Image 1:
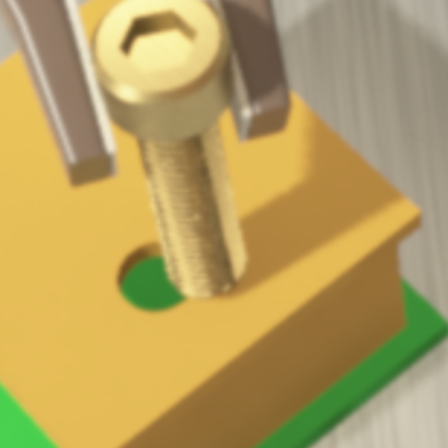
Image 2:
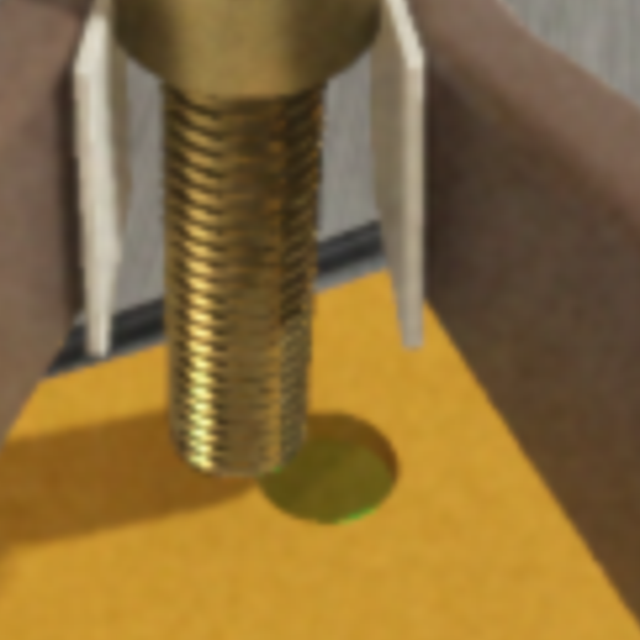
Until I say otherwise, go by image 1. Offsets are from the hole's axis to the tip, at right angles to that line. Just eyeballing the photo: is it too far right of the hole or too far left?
It's too far right.
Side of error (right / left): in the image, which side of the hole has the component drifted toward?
Right
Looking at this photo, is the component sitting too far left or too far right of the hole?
It's sitting too far right.
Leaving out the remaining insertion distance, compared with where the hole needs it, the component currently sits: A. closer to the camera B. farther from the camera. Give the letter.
A
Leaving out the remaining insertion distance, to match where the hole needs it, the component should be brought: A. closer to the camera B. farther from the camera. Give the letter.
B
